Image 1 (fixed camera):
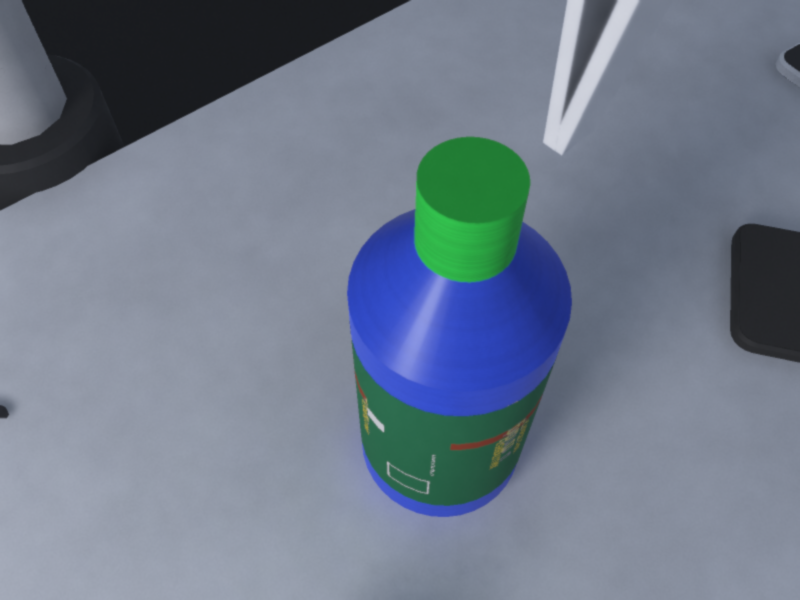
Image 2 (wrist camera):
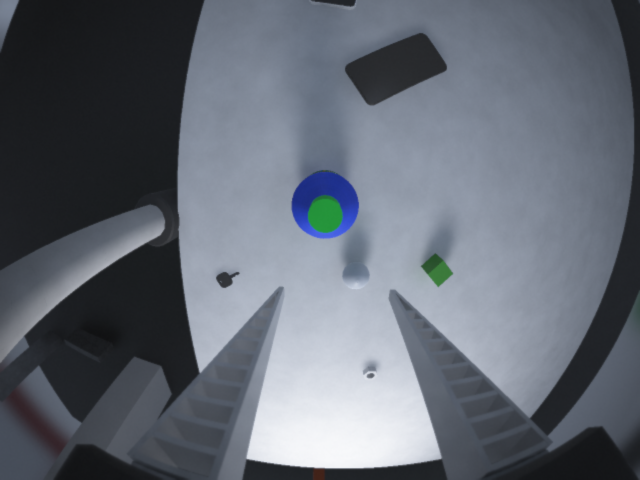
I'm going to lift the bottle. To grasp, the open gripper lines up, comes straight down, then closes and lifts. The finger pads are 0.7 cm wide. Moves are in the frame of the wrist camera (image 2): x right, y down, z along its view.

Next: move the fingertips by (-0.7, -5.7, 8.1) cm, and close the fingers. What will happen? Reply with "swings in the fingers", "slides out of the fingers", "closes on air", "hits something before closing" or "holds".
holds
